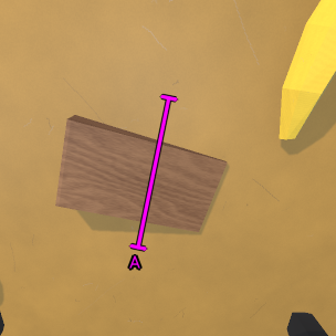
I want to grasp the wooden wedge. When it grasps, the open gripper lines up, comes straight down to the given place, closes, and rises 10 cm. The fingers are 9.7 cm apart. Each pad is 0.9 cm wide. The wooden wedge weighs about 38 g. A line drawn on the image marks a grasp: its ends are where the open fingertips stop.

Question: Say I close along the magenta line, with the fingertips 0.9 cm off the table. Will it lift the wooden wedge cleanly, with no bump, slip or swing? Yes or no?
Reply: Yes
